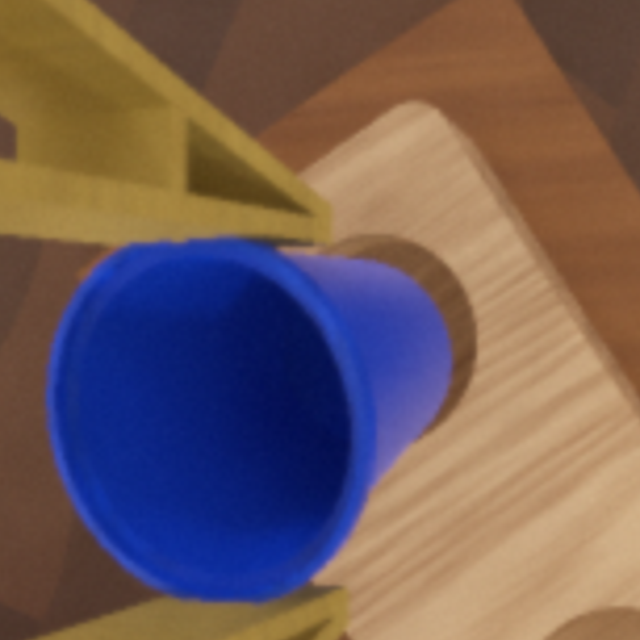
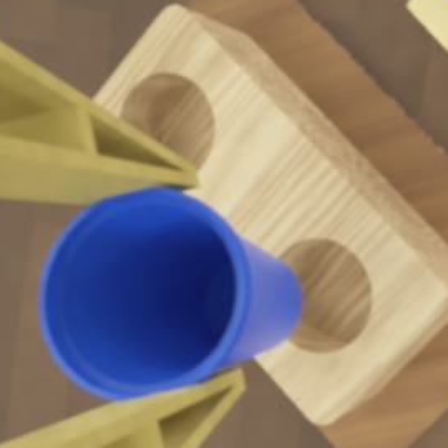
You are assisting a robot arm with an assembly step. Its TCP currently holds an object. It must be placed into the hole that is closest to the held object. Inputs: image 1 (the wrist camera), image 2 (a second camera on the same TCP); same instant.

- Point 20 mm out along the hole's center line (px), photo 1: [332, 341]
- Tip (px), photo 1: [363, 355]
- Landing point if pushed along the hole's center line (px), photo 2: [302, 292]
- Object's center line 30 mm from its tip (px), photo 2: [173, 295]
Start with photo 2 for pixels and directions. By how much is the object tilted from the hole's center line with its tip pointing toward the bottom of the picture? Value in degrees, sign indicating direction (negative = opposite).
+8
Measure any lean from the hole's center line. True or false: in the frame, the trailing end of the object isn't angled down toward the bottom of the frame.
True
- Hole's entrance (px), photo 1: [373, 341]
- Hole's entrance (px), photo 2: [318, 296]
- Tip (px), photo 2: [252, 303]
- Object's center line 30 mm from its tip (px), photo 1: [243, 404]
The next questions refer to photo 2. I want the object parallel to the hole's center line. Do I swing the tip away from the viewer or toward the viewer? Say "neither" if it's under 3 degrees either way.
Toward
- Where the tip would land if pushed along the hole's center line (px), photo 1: [402, 354]
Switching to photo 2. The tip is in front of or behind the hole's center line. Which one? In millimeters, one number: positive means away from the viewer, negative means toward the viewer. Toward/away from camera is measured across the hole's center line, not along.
+4.0
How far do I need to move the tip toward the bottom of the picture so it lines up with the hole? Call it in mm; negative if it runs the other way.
+1.8
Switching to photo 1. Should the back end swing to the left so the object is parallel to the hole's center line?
No
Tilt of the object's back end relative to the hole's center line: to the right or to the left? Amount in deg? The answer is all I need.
Left, 9 degrees
